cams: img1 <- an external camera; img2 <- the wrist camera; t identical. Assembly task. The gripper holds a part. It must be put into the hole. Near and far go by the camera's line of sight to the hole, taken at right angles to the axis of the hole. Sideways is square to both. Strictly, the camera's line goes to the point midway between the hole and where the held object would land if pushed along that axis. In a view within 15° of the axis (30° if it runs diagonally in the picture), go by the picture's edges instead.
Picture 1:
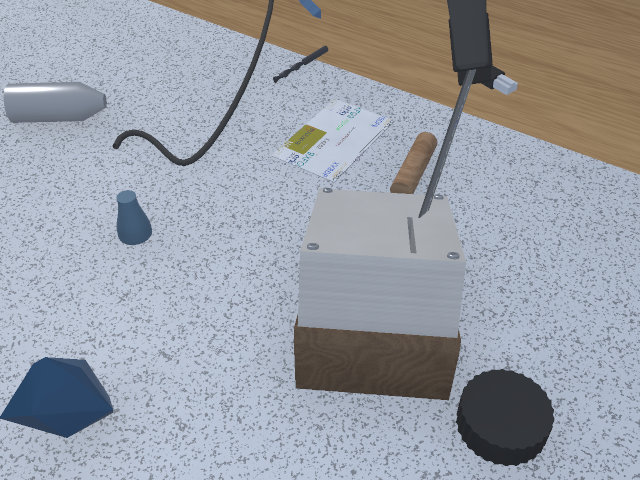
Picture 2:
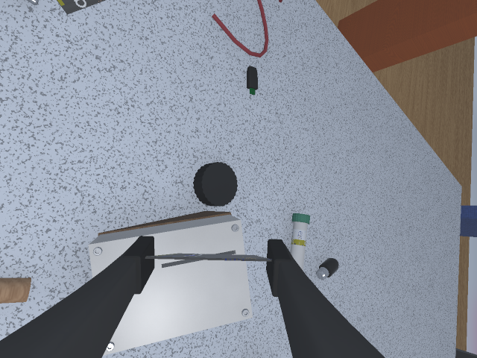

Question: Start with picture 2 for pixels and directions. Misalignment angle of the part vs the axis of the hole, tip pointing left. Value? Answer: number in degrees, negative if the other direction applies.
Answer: -4
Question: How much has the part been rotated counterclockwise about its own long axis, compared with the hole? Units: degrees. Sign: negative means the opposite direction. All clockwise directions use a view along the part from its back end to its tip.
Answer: -10
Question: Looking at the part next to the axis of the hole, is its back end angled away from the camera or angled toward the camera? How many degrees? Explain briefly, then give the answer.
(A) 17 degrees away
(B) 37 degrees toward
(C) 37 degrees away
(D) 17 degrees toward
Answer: Tip at [216, 254]
50 mm back along its center line: [212, 256]
If it were straight, that would be at [232, 276]
The difference has a component of 26.0 px toward the camera
At about 1.77 px/mm, that's 26.0 / 1.77 = 14.7 mm
Its back end leans asin(14.7 / 50) = 17° that way, so its tip points away from the camera
=> D
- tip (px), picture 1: [423, 213]
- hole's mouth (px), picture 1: [411, 233]
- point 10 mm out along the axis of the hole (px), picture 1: [413, 215]
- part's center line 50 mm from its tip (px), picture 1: [456, 115]
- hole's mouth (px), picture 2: [199, 258]
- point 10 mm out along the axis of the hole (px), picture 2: [201, 262]
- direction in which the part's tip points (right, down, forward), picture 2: [-0.04, 0.23, 0.97]
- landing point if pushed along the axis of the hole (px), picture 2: [212, 250]
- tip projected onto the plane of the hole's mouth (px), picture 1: [421, 241]
